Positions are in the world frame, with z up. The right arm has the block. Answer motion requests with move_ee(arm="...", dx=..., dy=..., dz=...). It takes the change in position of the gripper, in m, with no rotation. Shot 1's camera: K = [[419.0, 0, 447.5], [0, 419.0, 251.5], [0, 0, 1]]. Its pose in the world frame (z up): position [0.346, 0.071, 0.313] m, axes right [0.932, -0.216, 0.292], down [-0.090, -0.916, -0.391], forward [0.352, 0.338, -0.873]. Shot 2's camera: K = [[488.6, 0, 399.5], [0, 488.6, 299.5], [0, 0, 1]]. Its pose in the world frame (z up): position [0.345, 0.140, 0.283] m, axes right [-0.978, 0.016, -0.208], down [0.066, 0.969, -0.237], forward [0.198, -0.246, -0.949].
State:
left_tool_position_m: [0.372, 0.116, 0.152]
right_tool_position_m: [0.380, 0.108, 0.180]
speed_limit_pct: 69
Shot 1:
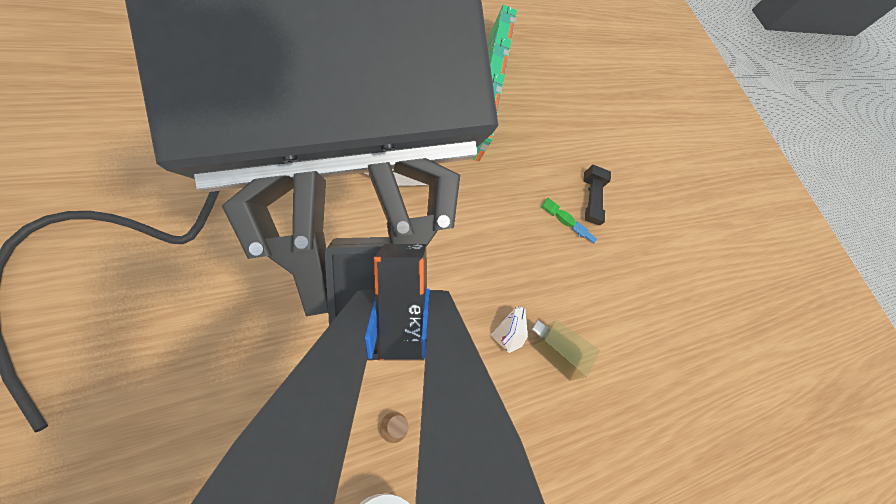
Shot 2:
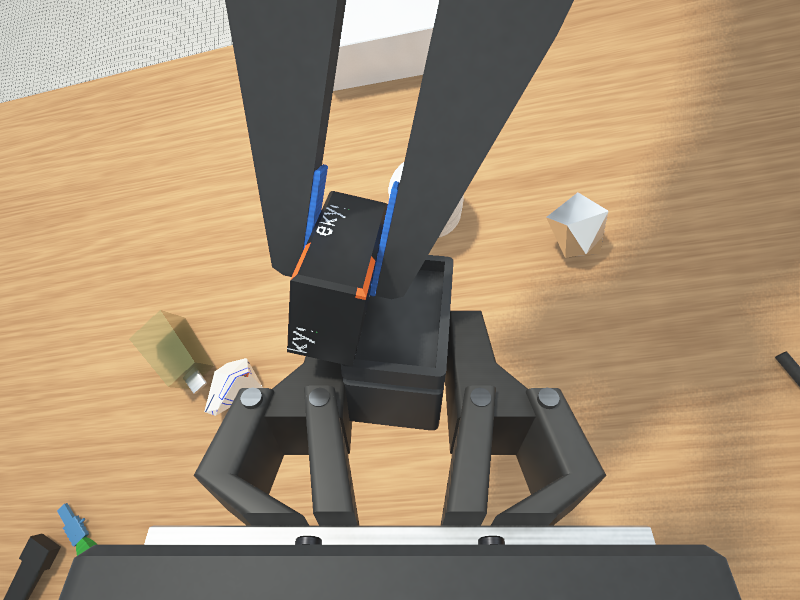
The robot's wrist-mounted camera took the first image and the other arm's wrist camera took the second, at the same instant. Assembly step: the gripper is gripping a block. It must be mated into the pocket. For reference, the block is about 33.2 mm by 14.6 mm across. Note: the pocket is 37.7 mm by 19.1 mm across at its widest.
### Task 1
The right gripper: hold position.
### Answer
move_ee(arm="right", dx=0.000, dy=0.000, dz=0.000)
